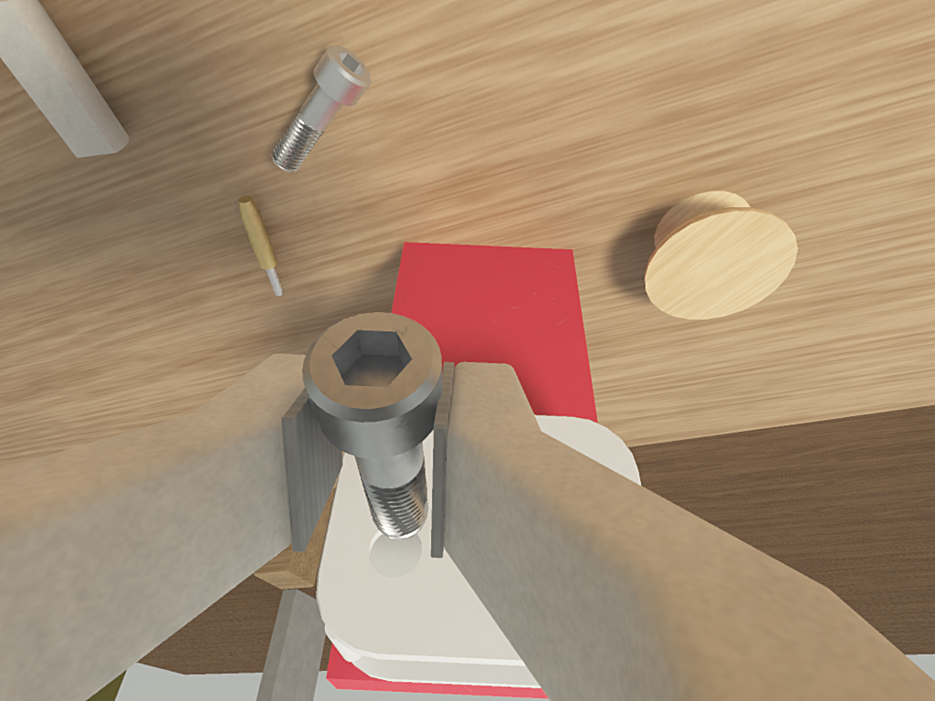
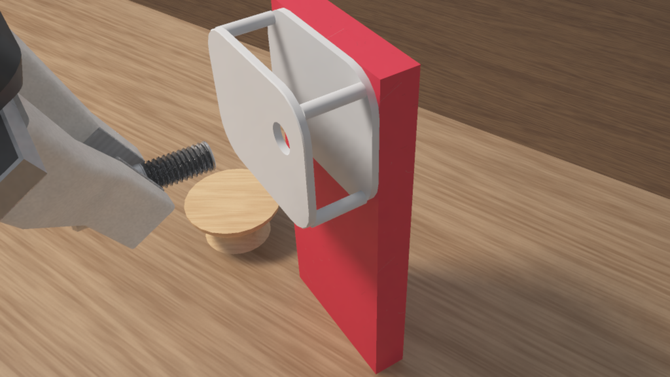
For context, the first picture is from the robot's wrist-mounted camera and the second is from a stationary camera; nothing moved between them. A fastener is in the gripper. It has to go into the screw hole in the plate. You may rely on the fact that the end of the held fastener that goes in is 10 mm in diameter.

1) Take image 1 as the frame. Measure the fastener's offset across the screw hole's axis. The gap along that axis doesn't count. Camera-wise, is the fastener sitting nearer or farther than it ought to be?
nearer

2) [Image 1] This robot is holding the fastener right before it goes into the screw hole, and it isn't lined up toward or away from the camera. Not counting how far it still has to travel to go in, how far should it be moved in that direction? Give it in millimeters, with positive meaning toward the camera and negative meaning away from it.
-2.5 mm

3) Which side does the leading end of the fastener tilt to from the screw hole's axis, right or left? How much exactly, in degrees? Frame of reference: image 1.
0°

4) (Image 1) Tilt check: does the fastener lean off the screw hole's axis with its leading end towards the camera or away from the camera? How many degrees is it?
away, 1°
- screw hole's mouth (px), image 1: (395, 549)
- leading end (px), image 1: (400, 512)
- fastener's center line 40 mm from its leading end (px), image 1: (376, 381)
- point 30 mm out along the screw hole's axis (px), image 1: (381, 486)
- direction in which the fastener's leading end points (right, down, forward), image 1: [-0.03, 0.62, 0.78]
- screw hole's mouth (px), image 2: (281, 138)
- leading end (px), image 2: (209, 155)
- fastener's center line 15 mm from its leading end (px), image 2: (163, 172)
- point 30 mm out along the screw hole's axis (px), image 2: (194, 172)
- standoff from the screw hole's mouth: 23.4 mm
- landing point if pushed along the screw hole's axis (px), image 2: (276, 129)
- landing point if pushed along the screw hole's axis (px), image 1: (408, 558)
